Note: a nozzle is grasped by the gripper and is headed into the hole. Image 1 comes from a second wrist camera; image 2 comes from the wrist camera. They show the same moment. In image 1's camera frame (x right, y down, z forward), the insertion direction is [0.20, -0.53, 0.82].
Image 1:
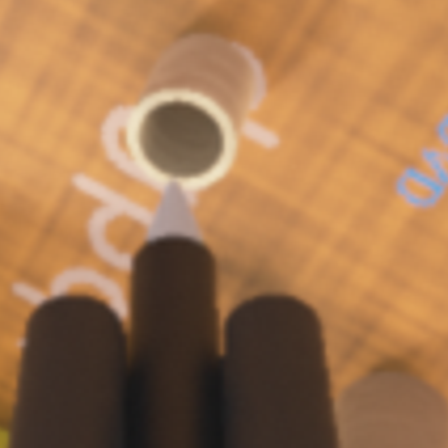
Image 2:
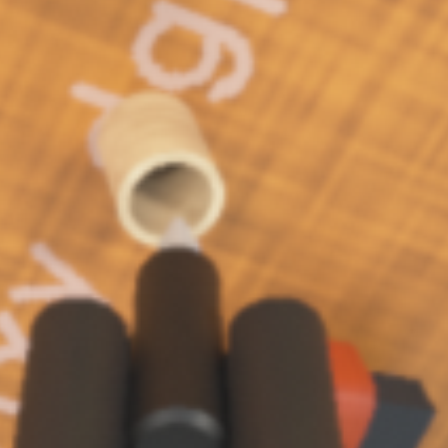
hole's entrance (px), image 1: [180, 140]
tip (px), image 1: [173, 184]
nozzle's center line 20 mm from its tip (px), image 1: [173, 283]
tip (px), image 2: [178, 223]
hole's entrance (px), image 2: [171, 200]
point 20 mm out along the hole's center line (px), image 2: [200, 279]
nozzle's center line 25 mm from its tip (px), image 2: [178, 315]
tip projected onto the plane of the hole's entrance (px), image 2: [165, 189]
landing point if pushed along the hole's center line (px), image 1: [186, 152]

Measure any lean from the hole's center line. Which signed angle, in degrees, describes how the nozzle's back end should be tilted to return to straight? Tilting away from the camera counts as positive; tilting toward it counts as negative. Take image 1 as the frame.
-2°

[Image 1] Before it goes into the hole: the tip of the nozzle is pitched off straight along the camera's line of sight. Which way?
Toward the lens

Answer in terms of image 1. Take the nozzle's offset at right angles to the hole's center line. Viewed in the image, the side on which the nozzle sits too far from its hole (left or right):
Right

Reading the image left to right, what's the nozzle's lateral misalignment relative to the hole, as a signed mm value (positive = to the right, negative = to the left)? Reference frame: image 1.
+1.3 mm

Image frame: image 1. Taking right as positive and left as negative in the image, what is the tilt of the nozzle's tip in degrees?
-13°

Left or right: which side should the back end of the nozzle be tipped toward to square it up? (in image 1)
Left

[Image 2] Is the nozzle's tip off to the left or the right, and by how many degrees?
The right, 9°

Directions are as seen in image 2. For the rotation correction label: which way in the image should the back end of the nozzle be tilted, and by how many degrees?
Right, 9°
